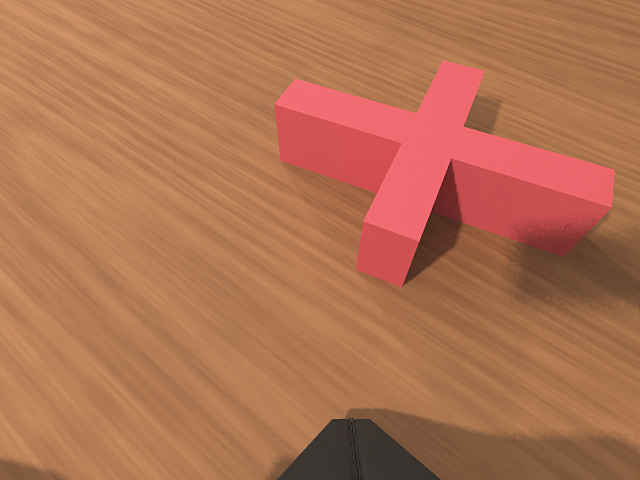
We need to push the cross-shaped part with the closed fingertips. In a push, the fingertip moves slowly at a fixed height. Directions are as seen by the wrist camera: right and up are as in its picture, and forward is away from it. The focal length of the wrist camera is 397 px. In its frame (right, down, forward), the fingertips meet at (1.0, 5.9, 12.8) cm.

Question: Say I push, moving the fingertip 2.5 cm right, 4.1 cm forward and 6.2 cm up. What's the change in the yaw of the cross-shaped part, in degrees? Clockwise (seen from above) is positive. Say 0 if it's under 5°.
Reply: 0
